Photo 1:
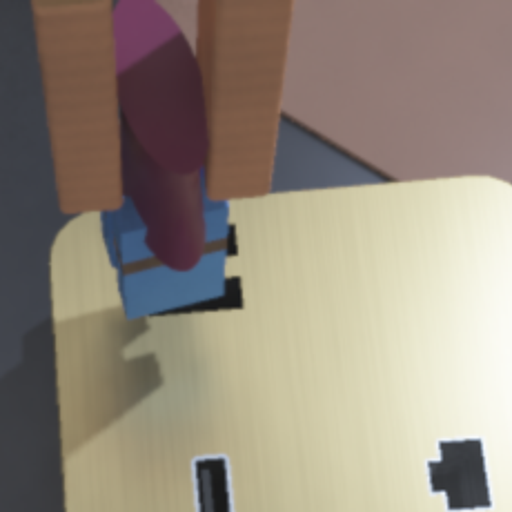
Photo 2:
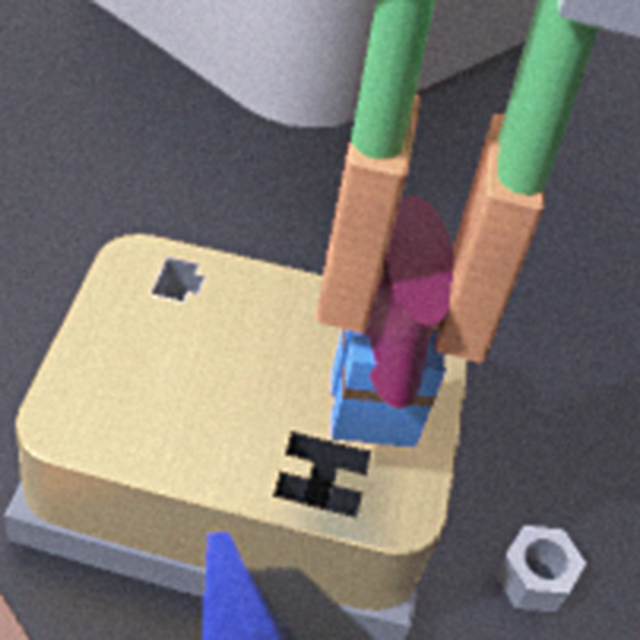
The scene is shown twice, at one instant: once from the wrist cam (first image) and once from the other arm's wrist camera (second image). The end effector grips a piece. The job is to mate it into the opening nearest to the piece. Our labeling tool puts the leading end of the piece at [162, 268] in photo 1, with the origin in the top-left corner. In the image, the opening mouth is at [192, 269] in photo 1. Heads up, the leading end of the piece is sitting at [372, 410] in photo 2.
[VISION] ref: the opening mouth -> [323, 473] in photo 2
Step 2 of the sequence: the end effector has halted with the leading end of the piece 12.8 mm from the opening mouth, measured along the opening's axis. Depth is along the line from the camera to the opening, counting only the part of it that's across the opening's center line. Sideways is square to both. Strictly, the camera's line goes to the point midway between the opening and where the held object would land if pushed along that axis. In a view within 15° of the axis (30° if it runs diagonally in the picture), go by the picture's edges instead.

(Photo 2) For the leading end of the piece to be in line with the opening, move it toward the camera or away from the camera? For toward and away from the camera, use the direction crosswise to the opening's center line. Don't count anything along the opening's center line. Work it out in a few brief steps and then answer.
Photo 2: lower end at [372, 410], opening at [323, 473]
Photo 1: lower end at [162, 268], opening at [192, 269]
Let g be the gap along the axis, d the offset away from photo 2's camera, and s the offset to the right in photo 2
s ≈ 5.4 mm
In photo 2 it looks 13.4 mm out along the axis: 0.6 g + 0.8 d - 0.02 s = 13.4
In photo 1 it looks 0.2 mm out along the axis: 0.52 g - 0.85 d - 0.06 s = 0.2
Solving: g = 12.9 mm, d = 7.2 mm
So: Toward

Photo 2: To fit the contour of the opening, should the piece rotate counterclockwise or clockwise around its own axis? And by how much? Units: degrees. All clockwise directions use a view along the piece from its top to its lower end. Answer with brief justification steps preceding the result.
Across its lower end, its midline runs from [332, 406] to [411, 414]
Matched to the opening, that would run from [333, 400] to [411, 420]
So it's rolled about 11° counterclockwise
So: Clockwise, 11 deg

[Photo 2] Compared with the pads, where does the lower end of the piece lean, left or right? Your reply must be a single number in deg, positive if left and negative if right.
0

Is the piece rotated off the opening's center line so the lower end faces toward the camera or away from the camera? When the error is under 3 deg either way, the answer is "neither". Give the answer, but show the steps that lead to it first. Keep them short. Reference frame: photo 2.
If it were straight, the piece would be seen about 41° from end-on
It's seen about 39° from end-on
Its top leans 41 - 39 = 2° toward the camera, so its lower end points away from the camera
So: neither

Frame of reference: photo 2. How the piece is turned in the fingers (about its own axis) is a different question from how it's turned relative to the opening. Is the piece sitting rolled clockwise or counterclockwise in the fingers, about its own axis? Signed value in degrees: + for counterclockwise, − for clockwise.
11

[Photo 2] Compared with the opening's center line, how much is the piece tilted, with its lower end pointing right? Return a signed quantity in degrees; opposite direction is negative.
-1

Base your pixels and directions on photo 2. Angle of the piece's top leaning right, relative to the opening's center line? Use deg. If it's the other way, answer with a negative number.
1

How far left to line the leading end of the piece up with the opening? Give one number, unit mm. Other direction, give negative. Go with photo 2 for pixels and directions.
5.4

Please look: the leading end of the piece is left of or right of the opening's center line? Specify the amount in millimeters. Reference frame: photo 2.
Right, 5.4 mm

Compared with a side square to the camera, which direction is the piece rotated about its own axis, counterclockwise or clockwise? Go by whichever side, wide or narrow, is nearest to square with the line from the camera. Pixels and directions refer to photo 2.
Counterclockwise
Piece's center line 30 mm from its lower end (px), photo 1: [159, 136]
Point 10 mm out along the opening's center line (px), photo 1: [193, 235]
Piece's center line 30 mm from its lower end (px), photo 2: [407, 299]
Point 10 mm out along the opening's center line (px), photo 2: [332, 441]
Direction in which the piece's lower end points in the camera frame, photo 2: [-0.01, 0.67, 0.74]
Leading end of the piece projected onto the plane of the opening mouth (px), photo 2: [359, 452]
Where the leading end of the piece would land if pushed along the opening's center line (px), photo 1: [162, 309]
